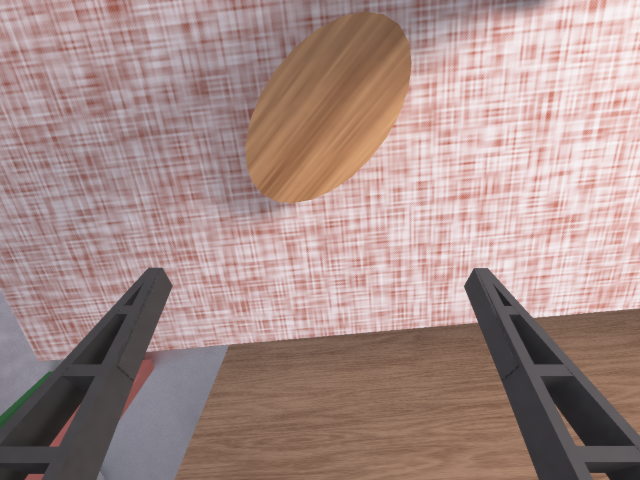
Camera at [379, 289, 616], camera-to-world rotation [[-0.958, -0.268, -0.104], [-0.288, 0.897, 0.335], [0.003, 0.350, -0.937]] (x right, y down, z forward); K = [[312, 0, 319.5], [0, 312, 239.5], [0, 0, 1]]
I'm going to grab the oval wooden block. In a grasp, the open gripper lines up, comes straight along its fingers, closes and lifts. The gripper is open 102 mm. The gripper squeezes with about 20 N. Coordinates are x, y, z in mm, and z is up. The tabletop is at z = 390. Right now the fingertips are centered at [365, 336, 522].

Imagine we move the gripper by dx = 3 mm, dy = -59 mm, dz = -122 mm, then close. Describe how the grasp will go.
A finger hits the oval wooden block on the way in.

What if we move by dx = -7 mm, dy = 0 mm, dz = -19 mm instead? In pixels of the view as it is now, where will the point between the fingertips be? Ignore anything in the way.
[335, 259]

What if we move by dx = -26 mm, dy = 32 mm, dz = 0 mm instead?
[359, 366]

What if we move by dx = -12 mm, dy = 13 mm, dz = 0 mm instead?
[340, 316]

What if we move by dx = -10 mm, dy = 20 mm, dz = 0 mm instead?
[329, 331]
